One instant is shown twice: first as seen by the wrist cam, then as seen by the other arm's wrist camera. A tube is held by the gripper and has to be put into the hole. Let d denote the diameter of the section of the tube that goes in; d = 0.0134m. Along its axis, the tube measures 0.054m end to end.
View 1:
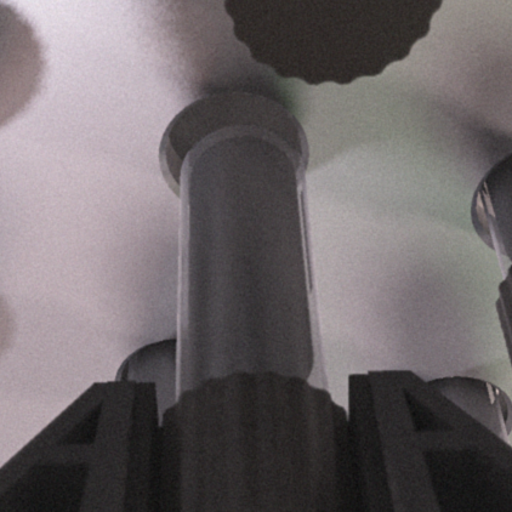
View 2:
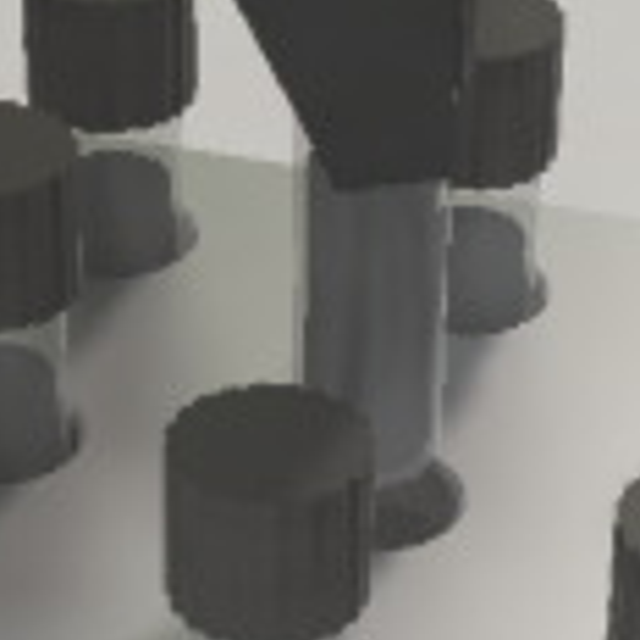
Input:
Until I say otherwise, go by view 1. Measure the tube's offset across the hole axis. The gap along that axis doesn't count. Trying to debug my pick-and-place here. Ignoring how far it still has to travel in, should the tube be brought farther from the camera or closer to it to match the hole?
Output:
Farther

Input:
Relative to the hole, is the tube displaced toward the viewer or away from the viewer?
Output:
Toward the viewer

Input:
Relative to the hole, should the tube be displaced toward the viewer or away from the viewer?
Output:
Away from the viewer

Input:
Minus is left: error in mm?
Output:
0.9 mm

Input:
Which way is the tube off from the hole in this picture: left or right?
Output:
right

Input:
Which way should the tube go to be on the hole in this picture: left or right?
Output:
left
